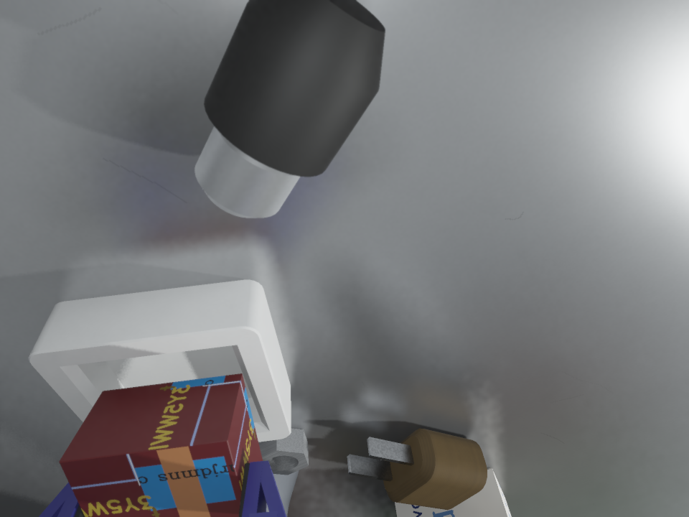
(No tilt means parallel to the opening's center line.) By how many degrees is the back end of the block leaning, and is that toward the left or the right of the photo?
7°, toward the left.
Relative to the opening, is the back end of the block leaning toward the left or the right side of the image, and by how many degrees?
Toward the left side, 7 degrees
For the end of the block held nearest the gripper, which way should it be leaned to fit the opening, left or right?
right
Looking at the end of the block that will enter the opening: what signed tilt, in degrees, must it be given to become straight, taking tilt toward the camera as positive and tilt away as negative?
17°
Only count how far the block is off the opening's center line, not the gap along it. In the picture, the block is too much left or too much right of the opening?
Too much right
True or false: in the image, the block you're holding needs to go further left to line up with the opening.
True
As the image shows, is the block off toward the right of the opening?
Yes
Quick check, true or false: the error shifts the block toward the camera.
False
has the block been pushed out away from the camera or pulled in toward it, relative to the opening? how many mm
pushed out away from the camera, 1.8 mm
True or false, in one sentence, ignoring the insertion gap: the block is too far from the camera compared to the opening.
True, it is too far from the camera.
